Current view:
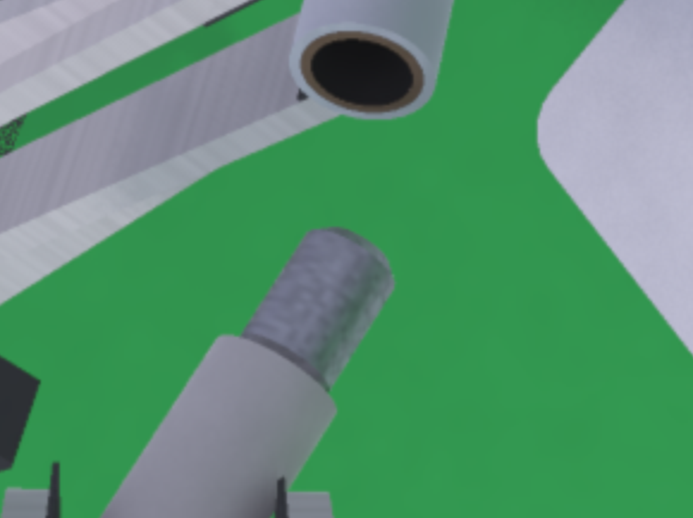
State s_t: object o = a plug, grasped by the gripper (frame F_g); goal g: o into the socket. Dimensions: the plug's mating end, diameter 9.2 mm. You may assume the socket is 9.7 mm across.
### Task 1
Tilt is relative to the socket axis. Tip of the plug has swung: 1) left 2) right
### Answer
2
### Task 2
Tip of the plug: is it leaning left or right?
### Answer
Right.
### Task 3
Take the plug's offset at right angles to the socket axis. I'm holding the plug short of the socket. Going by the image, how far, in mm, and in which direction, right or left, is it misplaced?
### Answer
3.2 mm, right
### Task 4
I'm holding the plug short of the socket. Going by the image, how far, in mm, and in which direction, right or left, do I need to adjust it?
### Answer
3.2 mm, left
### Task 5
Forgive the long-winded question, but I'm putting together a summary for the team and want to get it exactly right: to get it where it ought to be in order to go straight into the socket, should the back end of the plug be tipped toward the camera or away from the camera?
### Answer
Toward
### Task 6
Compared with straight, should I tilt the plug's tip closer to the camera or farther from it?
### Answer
Farther from the camera.
